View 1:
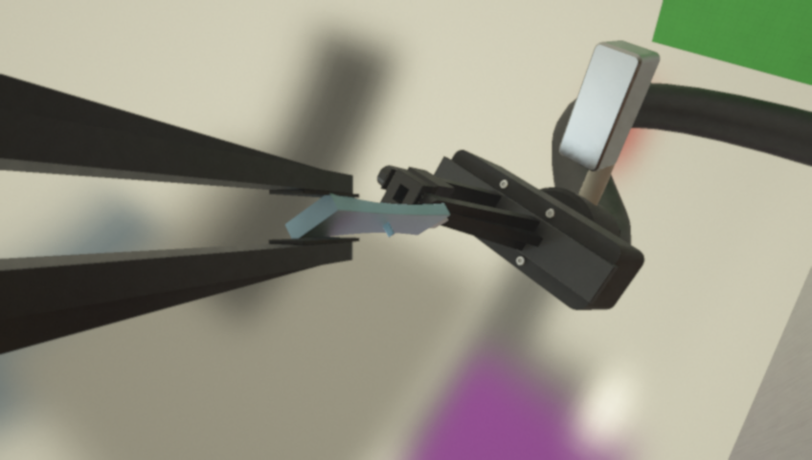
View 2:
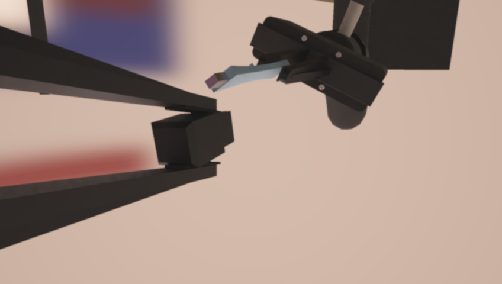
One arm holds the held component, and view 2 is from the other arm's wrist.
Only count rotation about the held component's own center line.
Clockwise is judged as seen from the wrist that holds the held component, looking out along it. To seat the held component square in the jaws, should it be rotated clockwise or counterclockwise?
clockwise
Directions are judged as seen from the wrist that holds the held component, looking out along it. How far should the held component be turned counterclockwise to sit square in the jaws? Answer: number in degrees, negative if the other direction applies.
-31
